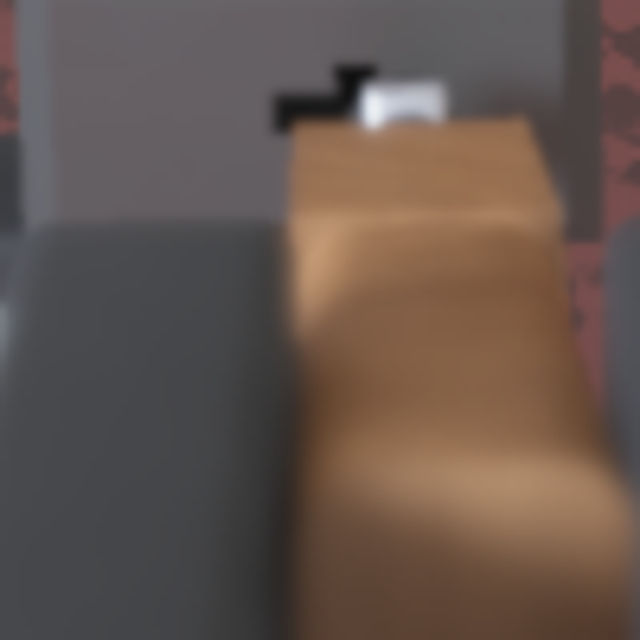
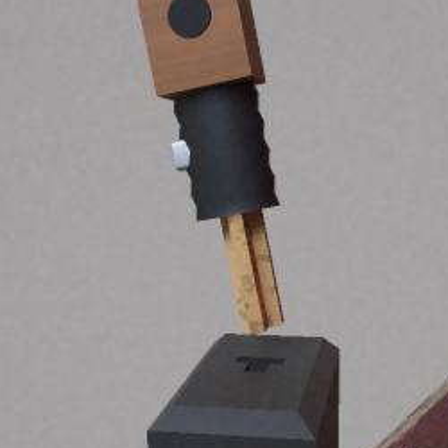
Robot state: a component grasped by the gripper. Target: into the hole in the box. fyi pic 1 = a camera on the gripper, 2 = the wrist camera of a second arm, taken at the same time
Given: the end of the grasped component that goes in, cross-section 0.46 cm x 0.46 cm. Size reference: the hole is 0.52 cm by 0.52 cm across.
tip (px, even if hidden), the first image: (394, 131)
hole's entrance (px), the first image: (325, 113)

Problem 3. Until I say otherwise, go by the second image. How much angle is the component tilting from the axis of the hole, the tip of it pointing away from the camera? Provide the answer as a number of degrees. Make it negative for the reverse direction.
-6

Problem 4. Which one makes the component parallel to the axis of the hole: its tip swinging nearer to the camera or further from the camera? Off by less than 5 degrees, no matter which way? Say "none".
further
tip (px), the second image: (261, 329)
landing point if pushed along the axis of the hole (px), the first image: (397, 109)

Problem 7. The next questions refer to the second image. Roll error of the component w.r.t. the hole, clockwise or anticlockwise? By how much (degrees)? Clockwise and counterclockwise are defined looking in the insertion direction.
0 degrees
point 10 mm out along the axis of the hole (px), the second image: (257, 272)

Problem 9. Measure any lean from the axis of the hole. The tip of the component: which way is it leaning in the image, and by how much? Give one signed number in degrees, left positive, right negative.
-11°
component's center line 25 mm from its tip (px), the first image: (410, 241)
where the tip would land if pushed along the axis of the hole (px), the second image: (261, 355)
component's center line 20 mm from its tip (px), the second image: (225, 149)
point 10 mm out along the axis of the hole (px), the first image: (310, 194)
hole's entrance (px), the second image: (258, 364)

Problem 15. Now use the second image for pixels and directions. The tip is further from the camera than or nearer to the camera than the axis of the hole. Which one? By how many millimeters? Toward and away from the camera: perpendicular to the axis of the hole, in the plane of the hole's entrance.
3.5 mm further

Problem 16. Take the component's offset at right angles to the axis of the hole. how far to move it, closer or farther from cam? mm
closer, 3.5 mm

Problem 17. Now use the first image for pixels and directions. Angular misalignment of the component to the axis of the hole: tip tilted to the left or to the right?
left

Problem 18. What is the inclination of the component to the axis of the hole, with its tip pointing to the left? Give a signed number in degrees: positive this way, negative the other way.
2
